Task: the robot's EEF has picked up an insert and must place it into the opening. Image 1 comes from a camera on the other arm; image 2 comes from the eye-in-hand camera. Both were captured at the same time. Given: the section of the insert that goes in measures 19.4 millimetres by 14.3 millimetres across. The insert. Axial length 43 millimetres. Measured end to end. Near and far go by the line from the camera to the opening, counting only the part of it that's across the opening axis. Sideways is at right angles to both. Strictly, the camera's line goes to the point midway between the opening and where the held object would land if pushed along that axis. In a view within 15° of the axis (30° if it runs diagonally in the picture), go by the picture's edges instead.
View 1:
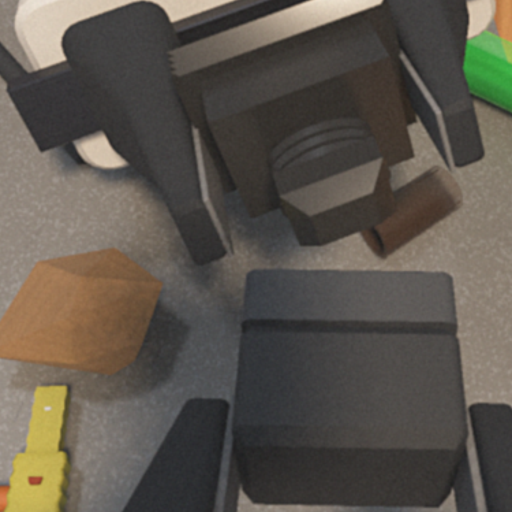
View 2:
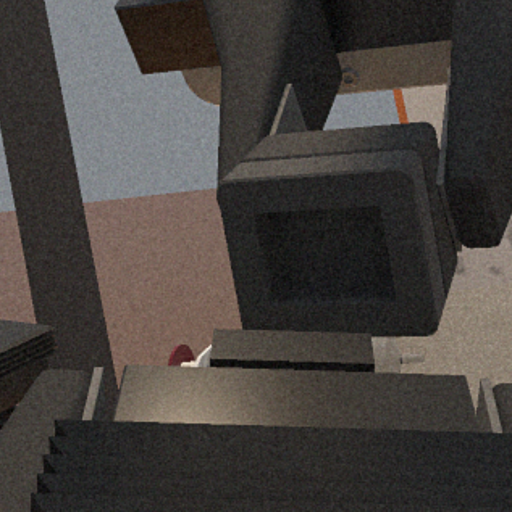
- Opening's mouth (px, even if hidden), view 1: (347, 312)
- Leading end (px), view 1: (346, 219)
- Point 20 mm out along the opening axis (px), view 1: (347, 203)
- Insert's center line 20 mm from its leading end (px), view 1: (318, 144)
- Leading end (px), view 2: (290, 360)
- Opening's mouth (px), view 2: (323, 257)
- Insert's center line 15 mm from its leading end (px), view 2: (290, 444)
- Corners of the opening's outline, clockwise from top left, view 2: (253, 213), (380, 205), (397, 302), (270, 306)
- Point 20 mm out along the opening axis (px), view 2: (283, 323)
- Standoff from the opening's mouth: 20 mm
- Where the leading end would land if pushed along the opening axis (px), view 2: (329, 289)
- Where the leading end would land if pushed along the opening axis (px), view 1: (347, 327)
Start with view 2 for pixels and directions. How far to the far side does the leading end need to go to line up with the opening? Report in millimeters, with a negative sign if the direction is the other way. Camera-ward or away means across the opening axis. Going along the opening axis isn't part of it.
-4
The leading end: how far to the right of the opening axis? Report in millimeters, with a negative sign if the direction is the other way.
3
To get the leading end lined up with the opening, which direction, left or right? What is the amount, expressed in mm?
3 mm left
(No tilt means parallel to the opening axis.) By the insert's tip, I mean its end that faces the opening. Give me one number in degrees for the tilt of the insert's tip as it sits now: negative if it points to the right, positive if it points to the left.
+17.7°
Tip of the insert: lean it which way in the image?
Right
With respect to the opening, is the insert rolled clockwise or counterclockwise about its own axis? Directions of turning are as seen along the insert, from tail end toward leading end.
Clockwise
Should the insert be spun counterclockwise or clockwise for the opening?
Counterclockwise
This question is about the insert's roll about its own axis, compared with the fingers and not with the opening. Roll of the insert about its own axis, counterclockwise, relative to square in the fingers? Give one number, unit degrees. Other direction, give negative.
-0.1
